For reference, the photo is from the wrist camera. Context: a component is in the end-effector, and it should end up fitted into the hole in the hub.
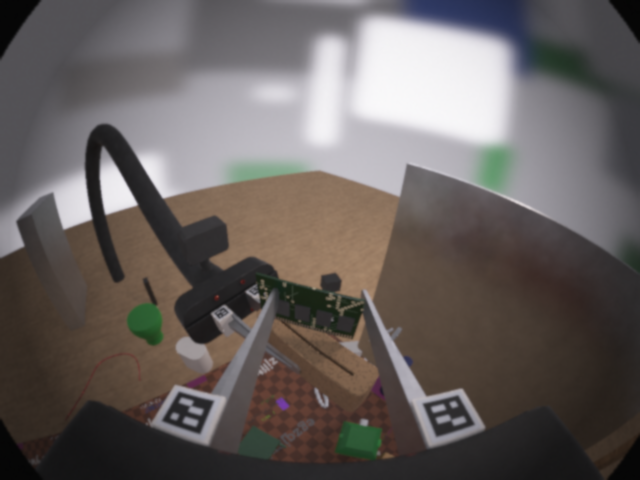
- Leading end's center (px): [306, 327]
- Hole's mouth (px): [313, 346]
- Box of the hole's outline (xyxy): [280, 319, 353, 375]
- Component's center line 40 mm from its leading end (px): [308, 289]
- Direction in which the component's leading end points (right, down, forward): [-0.09, 0.82, 0.57]
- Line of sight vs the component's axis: 32.8°
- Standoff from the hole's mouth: 4 mm
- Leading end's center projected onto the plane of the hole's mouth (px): [306, 330]

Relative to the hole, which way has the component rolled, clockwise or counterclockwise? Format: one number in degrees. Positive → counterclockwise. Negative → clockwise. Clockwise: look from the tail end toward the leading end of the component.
+27.2

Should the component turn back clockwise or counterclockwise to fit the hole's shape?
clockwise

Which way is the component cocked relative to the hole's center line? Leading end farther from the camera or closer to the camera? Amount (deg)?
Farther, 3.2°

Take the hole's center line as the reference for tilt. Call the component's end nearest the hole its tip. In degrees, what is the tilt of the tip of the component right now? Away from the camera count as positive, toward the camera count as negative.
+3.2°

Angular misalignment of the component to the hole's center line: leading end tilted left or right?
Left

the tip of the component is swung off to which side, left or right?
left

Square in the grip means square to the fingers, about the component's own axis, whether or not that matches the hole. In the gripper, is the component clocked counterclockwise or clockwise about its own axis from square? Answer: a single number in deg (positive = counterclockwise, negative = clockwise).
-14.1

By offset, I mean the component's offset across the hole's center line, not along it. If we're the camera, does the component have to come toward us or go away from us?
toward us

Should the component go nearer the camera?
Yes

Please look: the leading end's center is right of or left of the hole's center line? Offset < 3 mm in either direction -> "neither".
Left

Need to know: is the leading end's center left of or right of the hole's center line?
Left
